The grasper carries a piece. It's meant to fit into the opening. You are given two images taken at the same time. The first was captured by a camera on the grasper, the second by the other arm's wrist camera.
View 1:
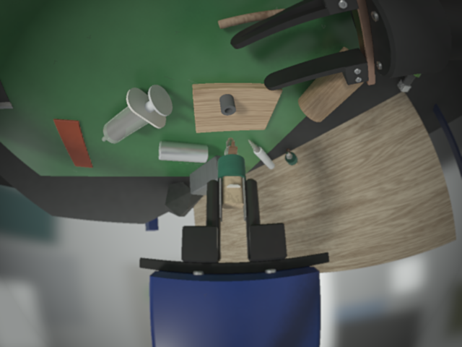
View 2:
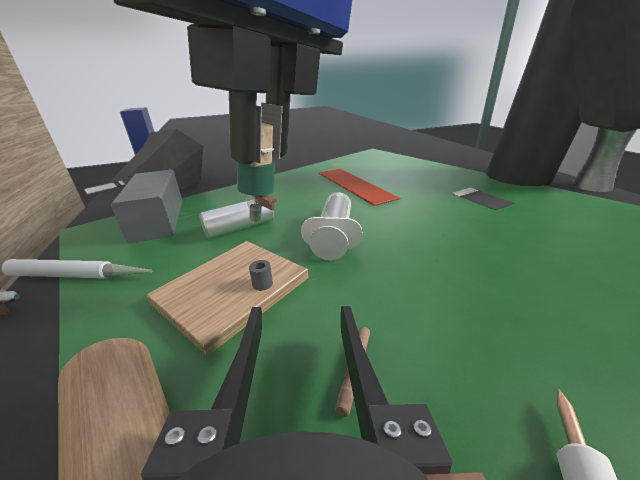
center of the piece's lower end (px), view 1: (230, 139)
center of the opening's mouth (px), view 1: (228, 110)
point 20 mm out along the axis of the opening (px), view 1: (231, 130)
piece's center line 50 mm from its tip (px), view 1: (232, 206)
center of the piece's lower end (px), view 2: (255, 222)
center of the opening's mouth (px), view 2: (259, 265)
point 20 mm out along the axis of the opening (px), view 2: (254, 235)
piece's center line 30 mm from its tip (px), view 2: (256, 167)
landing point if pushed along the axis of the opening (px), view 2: (262, 264)
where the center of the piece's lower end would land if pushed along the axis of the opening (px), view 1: (226, 110)
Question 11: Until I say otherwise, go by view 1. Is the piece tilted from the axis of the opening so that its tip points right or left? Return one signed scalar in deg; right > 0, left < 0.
5.3
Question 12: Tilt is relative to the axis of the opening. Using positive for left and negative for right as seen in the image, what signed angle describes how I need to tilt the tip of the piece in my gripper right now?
5.3°
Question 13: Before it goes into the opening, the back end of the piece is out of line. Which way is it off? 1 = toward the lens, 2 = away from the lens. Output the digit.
1
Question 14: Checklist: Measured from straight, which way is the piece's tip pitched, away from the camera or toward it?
The tip is pitched 7.3° away from the camera.
